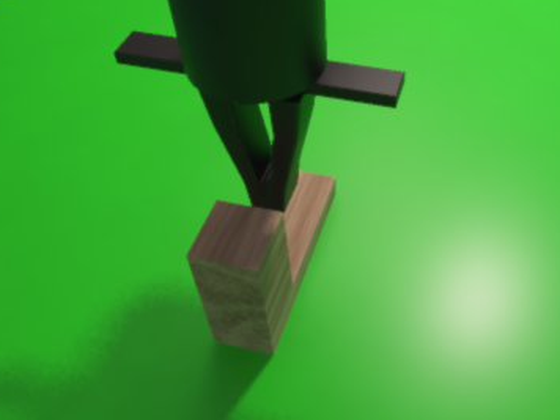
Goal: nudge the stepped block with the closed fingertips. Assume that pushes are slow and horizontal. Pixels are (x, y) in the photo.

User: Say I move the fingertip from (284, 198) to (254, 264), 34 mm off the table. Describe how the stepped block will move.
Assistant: It slides along with almost no turn.
